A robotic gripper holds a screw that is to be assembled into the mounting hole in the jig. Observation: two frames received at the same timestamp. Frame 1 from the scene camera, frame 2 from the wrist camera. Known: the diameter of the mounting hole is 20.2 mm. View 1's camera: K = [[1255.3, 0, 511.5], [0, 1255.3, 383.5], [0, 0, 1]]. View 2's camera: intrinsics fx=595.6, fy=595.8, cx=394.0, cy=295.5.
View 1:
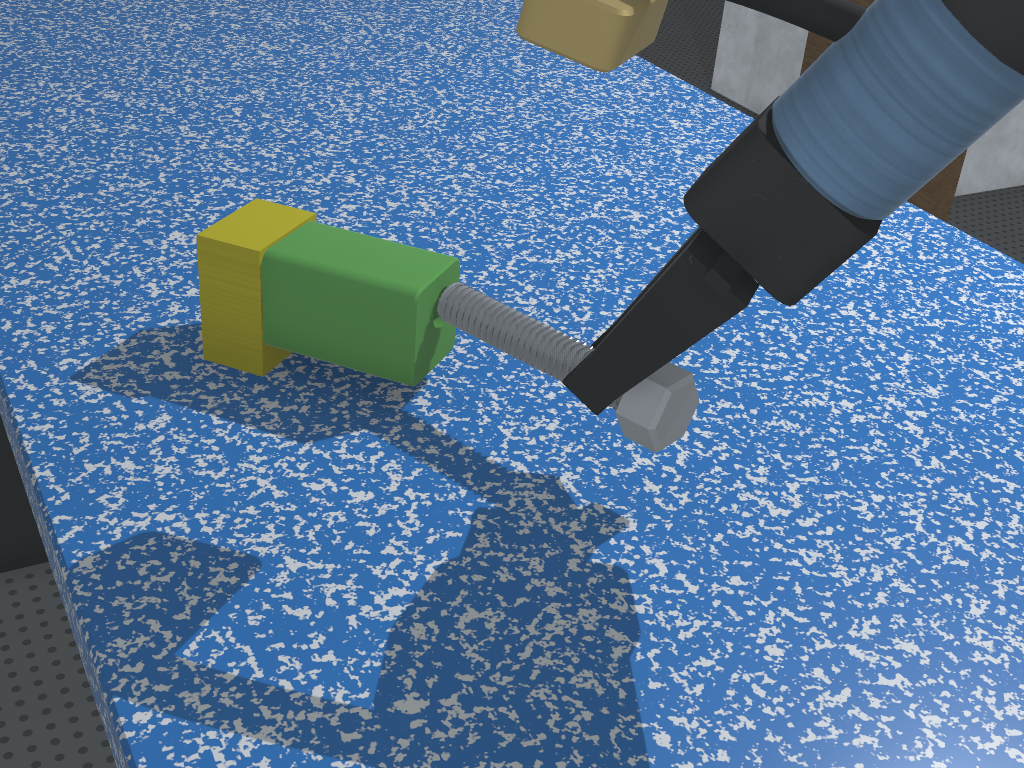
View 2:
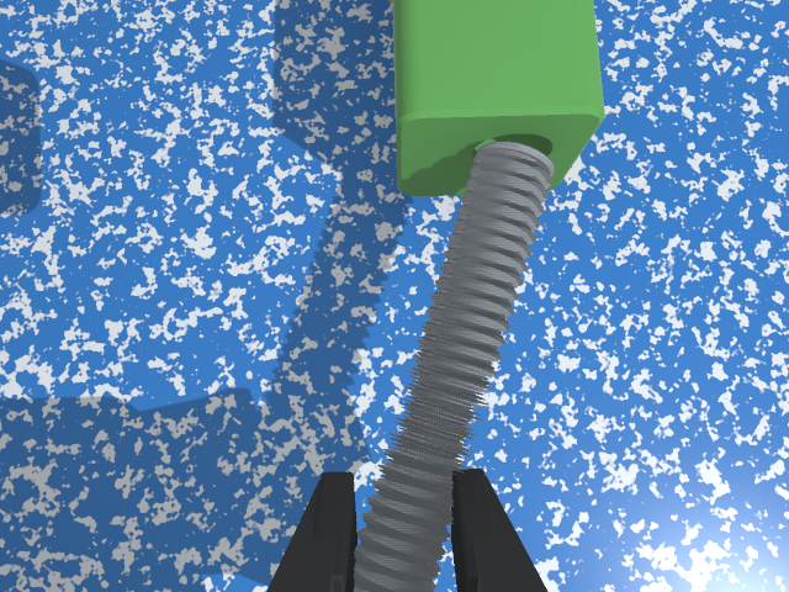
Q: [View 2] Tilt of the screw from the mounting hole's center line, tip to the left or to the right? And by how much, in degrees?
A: 19° right
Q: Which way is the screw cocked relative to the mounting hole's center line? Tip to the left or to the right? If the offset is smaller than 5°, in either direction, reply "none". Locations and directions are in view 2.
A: Right
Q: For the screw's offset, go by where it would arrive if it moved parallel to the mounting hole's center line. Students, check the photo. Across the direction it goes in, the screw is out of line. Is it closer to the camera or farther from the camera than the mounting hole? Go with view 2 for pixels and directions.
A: Closer
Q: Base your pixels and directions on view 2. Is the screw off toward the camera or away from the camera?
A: toward the camera
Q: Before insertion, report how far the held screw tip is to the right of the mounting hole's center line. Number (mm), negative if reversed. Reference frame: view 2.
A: 1
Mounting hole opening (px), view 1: (442, 307)
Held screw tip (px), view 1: (451, 301)
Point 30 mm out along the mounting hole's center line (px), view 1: (502, 323)
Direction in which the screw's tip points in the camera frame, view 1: [-0.75, -0.40, 0.54]
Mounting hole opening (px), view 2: (511, 152)
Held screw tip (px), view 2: (515, 160)
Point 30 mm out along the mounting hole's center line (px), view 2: (519, 267)
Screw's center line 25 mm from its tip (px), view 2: (487, 254)
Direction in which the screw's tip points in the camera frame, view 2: [0.30, -0.94, 0.18]
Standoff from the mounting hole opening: 4 mm
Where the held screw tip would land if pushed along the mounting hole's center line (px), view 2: (514, 144)
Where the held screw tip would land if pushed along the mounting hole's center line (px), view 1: (442, 299)
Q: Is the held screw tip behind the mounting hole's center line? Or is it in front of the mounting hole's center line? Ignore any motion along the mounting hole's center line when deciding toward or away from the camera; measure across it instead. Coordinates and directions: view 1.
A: In front
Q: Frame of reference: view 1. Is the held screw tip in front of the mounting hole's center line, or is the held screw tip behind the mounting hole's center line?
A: In front
